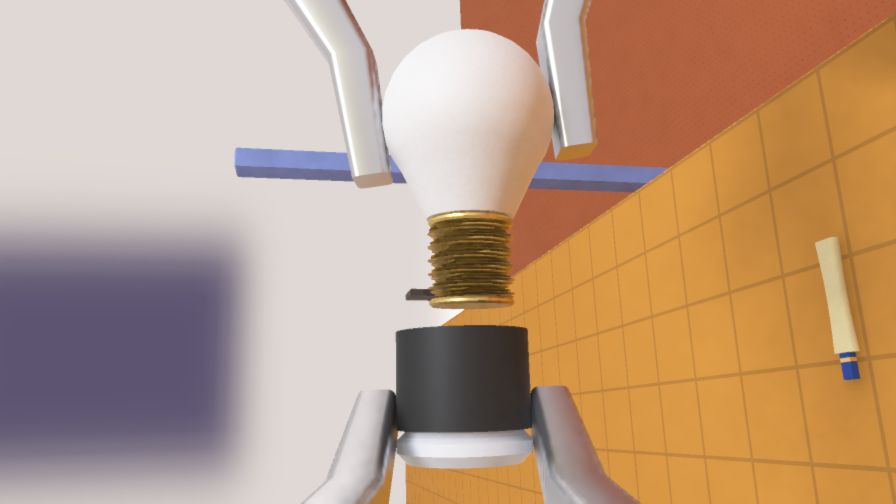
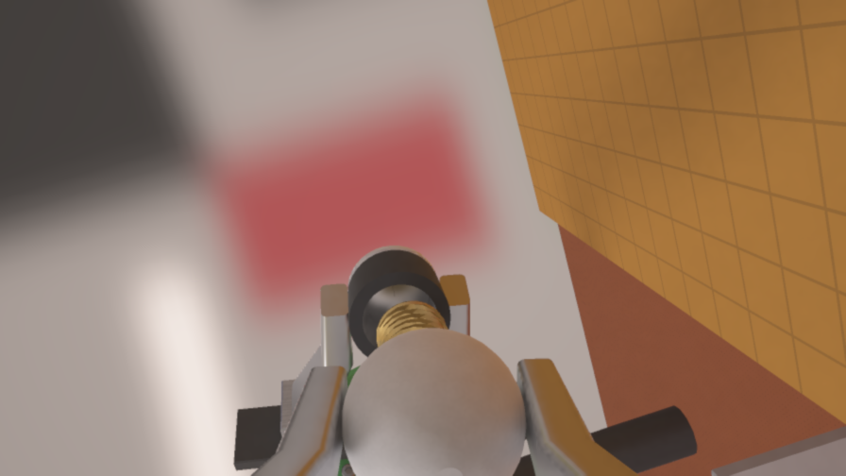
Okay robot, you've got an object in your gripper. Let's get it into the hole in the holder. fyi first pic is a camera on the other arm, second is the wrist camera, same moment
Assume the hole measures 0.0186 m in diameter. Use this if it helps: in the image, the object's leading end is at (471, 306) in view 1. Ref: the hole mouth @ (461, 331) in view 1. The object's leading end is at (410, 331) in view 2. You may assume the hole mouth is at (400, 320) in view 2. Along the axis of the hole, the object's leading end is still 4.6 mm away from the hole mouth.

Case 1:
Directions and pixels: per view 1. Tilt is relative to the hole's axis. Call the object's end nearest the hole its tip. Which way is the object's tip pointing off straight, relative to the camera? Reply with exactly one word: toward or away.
away
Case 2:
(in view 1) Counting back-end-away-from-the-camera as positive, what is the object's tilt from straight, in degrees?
-2 degrees
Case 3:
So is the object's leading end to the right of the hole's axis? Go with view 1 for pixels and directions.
yes
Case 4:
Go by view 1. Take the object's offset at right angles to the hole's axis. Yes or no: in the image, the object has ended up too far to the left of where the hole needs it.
No
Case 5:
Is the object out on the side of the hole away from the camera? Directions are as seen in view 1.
No
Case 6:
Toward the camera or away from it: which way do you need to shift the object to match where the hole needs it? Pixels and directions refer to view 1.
Away
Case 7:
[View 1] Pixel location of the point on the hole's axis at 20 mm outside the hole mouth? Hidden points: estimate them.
(458, 229)
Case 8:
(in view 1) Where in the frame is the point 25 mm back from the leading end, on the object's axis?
(469, 179)
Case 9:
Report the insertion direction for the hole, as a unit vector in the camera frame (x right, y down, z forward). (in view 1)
[0.02, 0.98, -0.20]
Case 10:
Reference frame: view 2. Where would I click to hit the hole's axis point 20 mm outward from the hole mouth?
(408, 356)
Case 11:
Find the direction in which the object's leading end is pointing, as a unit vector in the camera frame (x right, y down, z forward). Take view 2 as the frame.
[-0.12, -0.30, 0.95]
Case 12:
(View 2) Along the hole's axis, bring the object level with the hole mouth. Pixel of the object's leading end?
(409, 323)
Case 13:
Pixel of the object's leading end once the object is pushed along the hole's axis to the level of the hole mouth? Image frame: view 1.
(472, 330)
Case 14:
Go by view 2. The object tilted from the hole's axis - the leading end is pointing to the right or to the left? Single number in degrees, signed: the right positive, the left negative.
0
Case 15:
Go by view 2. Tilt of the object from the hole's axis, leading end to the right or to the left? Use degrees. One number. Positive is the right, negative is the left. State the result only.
0
